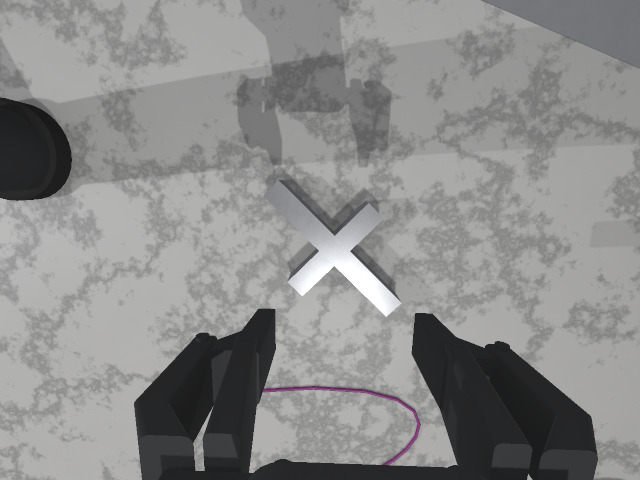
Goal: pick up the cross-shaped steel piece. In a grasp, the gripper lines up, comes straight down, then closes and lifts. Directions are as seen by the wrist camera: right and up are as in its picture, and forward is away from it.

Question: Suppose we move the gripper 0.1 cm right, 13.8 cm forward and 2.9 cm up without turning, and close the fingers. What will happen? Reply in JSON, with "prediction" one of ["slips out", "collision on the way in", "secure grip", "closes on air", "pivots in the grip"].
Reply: {"prediction": "closes on air"}
